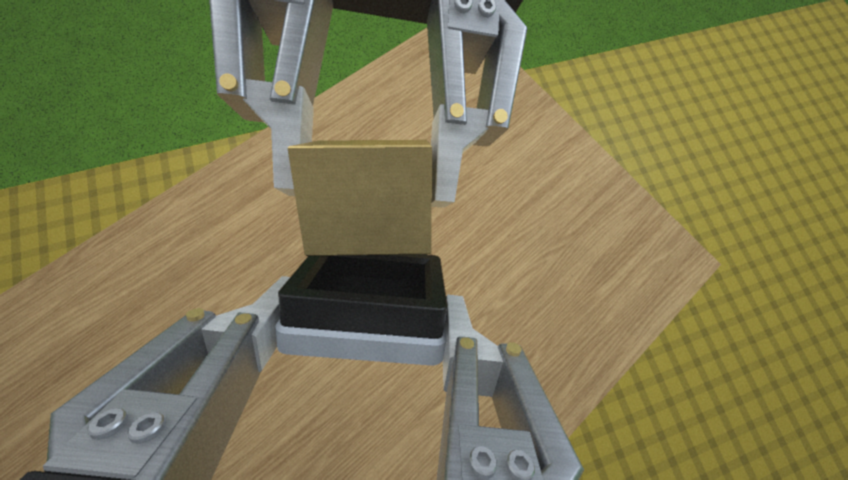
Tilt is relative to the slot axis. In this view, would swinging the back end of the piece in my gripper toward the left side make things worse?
Yes
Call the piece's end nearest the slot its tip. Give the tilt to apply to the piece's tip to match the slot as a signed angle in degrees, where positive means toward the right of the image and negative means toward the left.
-6°
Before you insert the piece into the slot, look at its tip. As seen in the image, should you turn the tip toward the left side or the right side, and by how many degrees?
The left side, 6 degrees
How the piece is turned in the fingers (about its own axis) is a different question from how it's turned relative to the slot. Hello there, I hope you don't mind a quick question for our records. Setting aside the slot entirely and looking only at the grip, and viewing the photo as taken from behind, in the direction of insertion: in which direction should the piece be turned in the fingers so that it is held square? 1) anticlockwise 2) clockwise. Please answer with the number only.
1
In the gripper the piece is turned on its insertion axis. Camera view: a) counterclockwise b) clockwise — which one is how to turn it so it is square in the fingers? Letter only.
a
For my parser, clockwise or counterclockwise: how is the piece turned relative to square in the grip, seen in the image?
clockwise
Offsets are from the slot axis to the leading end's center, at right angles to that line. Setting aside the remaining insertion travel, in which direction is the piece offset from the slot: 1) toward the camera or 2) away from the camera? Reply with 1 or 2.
1
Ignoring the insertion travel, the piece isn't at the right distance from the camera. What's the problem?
It's too close to the camera.
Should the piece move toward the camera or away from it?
away
